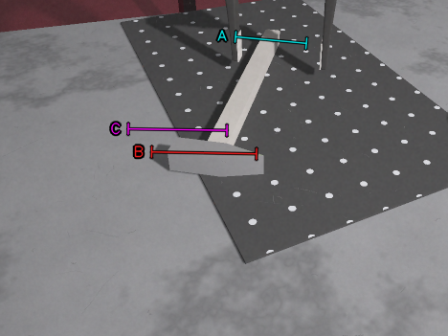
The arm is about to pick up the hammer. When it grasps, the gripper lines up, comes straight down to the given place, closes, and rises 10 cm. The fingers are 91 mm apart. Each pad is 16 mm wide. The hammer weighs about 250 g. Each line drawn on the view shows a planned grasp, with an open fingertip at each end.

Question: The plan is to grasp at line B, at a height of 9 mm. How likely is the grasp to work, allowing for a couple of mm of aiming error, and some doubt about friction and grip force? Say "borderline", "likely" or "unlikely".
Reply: likely
